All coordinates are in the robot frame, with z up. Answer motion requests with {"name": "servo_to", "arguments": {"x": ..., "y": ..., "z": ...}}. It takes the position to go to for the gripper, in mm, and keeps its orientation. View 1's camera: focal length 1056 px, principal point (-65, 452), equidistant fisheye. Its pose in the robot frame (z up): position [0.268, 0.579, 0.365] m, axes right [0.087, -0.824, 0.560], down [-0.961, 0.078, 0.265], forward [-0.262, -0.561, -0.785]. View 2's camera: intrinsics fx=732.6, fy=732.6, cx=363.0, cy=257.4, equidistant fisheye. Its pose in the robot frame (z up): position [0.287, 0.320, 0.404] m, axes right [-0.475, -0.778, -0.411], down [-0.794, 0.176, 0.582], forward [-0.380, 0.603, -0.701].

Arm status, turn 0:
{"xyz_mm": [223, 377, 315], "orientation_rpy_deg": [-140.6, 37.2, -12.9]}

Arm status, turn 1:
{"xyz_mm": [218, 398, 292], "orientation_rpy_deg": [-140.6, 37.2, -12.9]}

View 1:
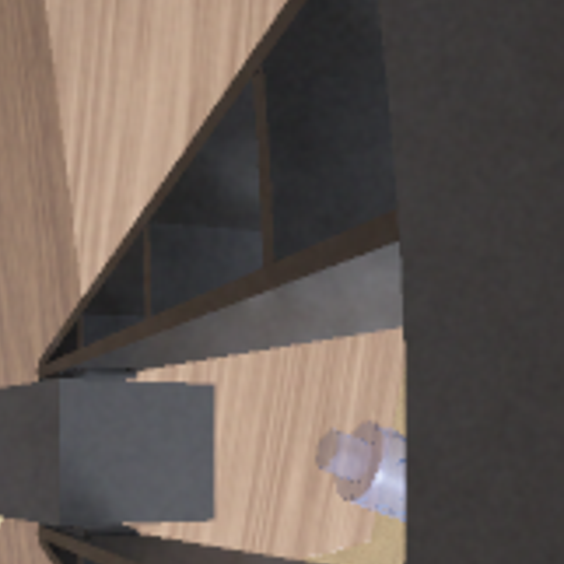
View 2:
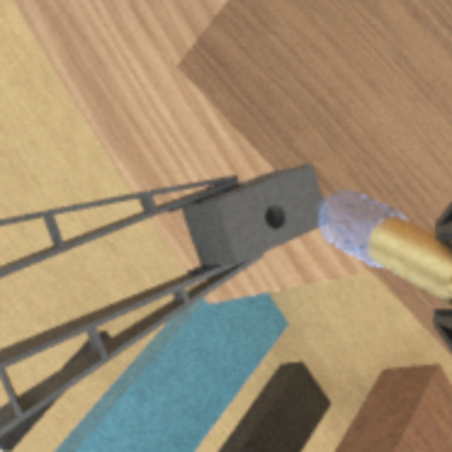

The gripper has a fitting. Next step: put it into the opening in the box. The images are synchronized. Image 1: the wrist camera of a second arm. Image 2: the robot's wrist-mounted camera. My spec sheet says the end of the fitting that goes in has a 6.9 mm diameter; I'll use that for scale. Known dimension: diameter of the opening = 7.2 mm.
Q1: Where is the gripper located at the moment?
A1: [218, 398, 292]

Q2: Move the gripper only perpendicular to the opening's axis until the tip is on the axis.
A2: {"name": "servo_to", "arguments": {"x": 215, "y": 397, "z": 289}}

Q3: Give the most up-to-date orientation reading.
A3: [-140.6, 37.2, -12.9]

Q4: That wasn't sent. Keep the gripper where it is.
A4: {"name": "servo_to", "arguments": {"x": 218, "y": 398, "z": 292}}
